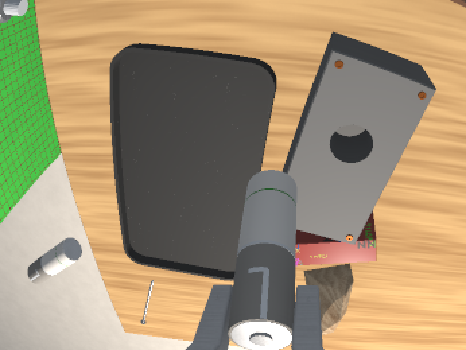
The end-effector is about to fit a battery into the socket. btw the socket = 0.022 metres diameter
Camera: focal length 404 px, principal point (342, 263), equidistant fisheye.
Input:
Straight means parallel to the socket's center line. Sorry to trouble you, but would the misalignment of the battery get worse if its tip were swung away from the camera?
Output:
No

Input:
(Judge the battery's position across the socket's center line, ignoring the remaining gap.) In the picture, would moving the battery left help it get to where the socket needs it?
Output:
No

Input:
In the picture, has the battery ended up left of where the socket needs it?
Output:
Yes

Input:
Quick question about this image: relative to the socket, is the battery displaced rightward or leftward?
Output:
It's displaced leftward.

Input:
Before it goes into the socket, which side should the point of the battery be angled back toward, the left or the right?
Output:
It should be angled back toward the right.

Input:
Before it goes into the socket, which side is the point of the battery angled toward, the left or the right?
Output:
It's angled toward the left.

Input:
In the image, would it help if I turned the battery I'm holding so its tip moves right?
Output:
Yes
